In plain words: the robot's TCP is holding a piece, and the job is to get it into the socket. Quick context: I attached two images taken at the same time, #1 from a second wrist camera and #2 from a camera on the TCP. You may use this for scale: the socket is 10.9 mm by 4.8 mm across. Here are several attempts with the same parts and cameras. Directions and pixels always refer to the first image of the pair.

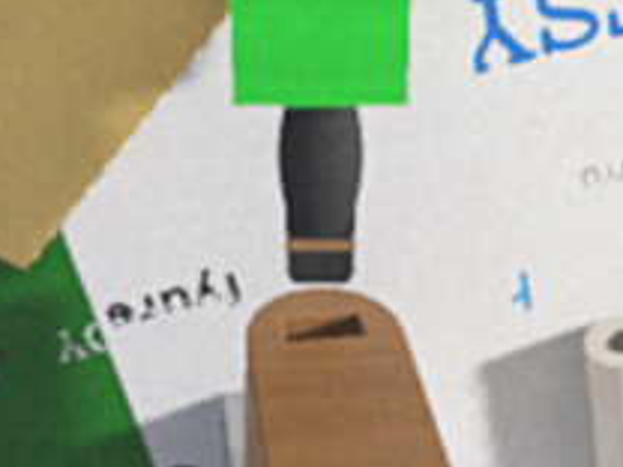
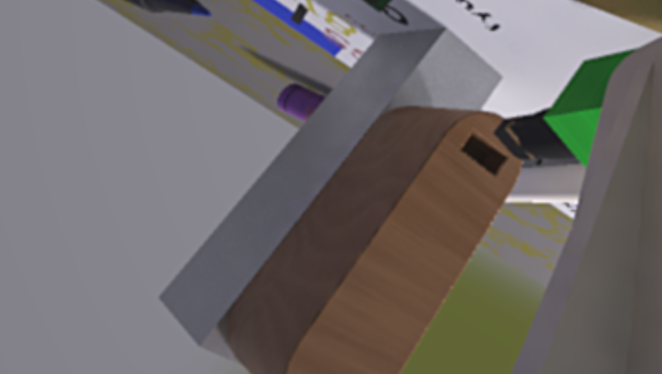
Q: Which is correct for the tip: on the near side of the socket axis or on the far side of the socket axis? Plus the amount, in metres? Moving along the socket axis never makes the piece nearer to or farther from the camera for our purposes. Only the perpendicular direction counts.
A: 0.0039 m to the far side
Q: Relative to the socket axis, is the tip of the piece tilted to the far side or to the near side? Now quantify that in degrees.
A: 10° to the near side
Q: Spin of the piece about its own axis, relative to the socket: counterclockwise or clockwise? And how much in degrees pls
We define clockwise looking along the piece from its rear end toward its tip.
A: 9° clockwise

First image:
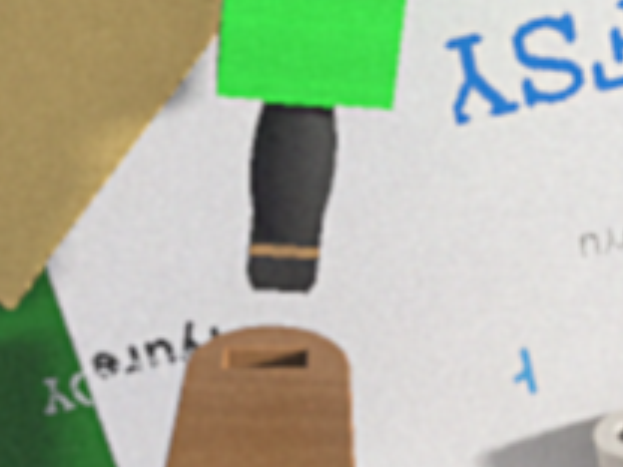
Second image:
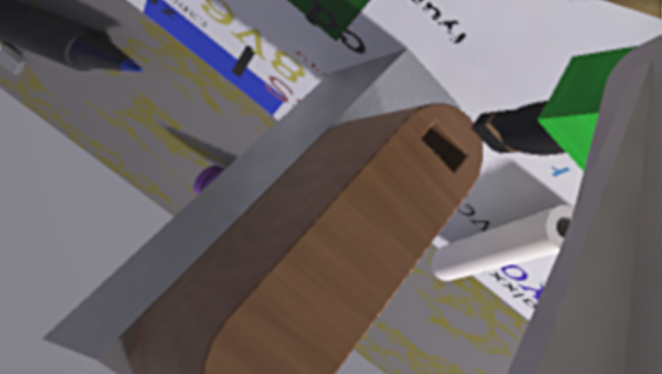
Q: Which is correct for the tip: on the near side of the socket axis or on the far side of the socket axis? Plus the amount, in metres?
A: 0.0042 m to the far side
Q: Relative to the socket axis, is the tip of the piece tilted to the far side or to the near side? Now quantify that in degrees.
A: 3° to the near side
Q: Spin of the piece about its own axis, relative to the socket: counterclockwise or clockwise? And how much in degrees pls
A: 5° counterclockwise

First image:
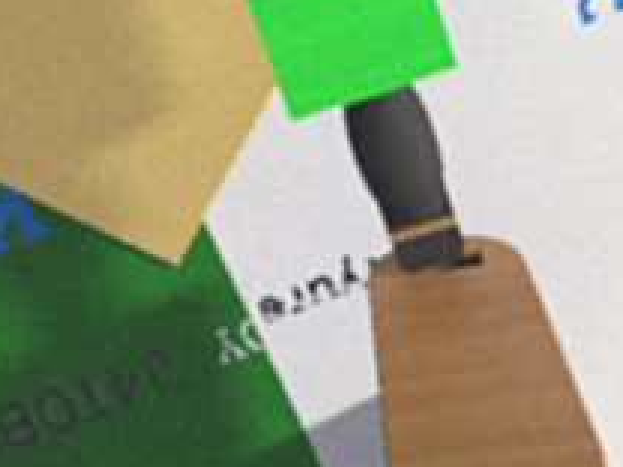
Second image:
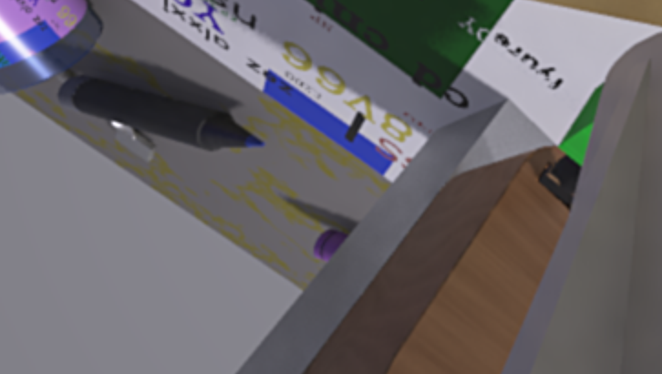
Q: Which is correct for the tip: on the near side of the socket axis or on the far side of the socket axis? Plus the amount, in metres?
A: 0.0015 m to the near side
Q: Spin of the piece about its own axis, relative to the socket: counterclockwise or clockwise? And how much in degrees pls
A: 0°

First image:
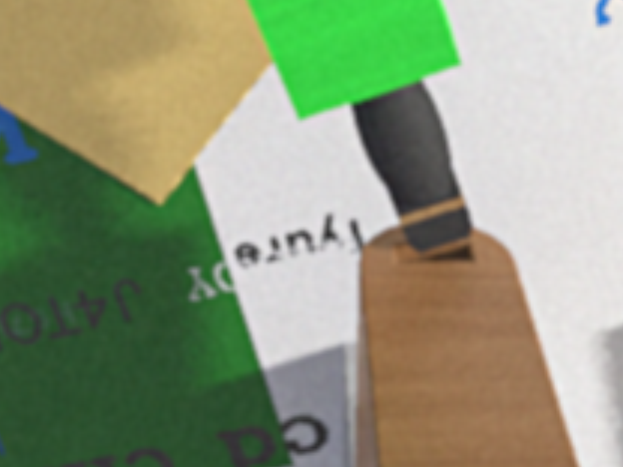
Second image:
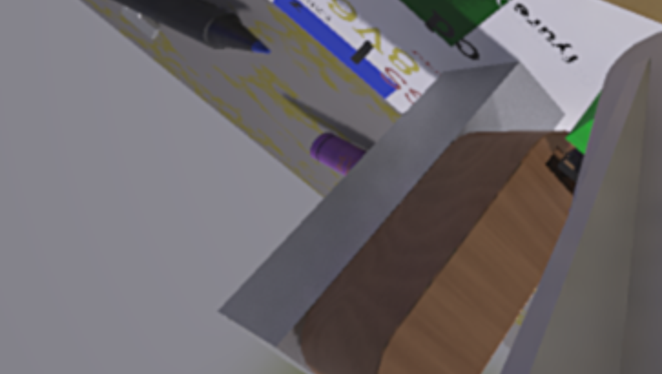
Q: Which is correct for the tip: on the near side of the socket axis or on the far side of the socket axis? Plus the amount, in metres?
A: 0.0007 m to the far side
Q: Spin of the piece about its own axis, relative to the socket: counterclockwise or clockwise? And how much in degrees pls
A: 1° clockwise

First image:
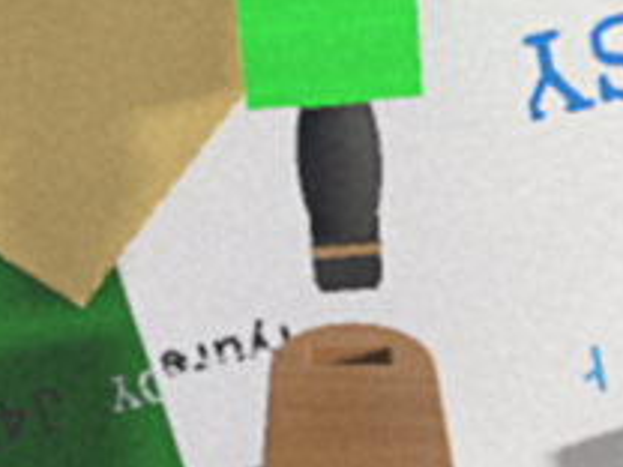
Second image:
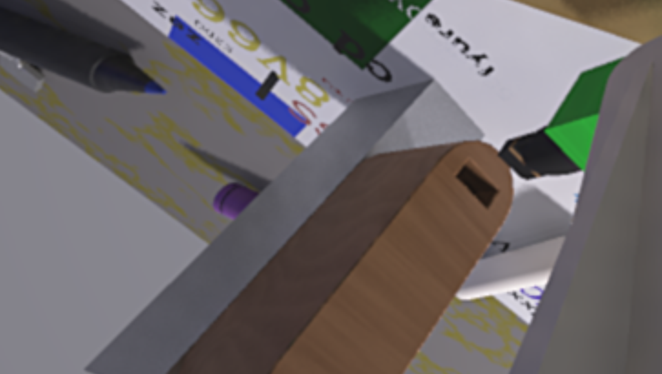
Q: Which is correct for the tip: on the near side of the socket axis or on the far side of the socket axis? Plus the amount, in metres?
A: 0.0055 m to the far side
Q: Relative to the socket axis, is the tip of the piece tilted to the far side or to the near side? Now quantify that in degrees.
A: 3° to the near side
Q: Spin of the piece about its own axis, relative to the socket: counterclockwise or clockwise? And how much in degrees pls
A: 1° counterclockwise

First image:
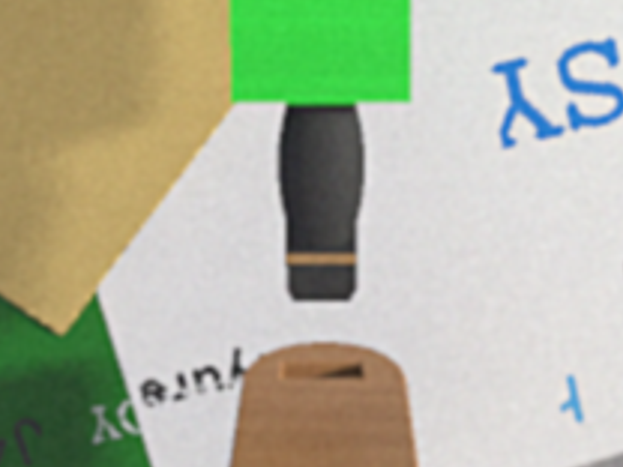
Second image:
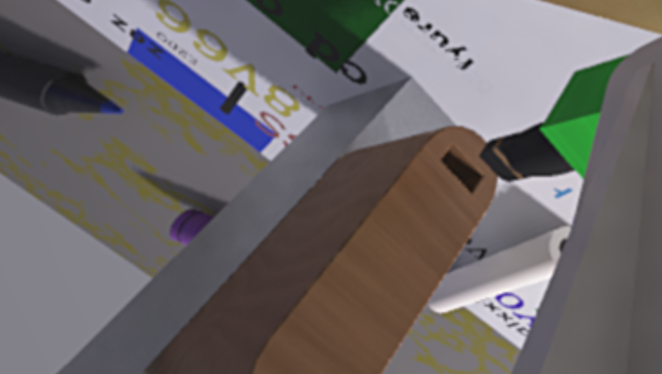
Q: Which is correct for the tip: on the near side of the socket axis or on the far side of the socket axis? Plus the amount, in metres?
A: 0.0003 m to the near side
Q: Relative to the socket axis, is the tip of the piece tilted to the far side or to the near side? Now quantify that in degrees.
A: 2° to the near side
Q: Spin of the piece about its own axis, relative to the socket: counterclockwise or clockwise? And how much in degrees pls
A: 0°
